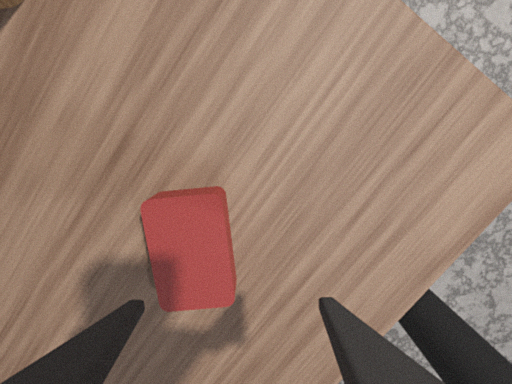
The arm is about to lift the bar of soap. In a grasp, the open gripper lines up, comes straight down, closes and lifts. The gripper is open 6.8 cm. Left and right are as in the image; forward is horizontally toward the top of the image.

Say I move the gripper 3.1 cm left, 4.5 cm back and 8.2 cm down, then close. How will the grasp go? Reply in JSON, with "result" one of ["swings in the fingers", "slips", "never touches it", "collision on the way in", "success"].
{"result": "success"}
